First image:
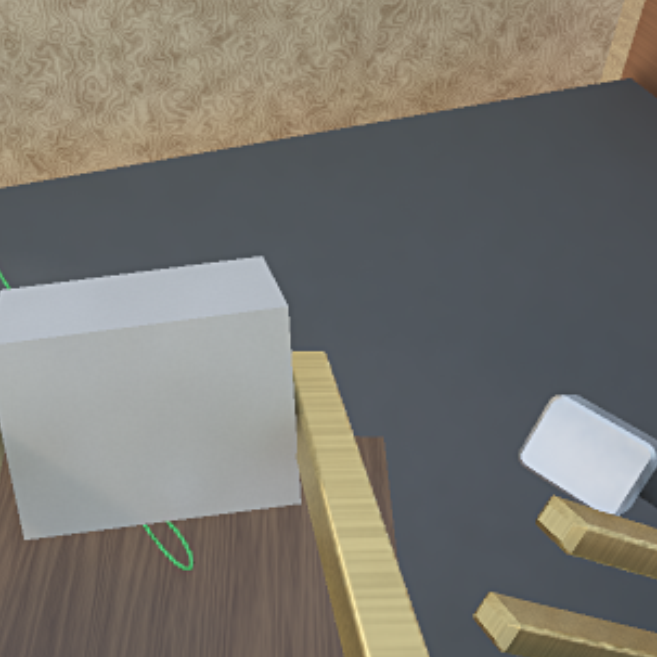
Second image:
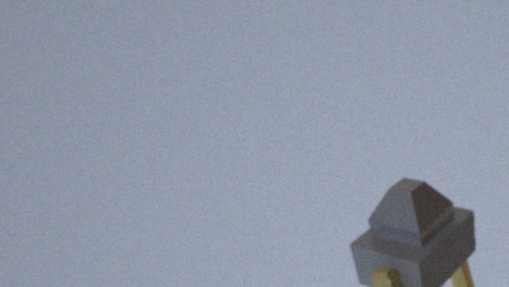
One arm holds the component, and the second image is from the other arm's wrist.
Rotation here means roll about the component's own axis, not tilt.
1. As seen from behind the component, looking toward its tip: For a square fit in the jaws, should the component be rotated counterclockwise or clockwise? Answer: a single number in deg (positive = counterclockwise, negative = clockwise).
-6
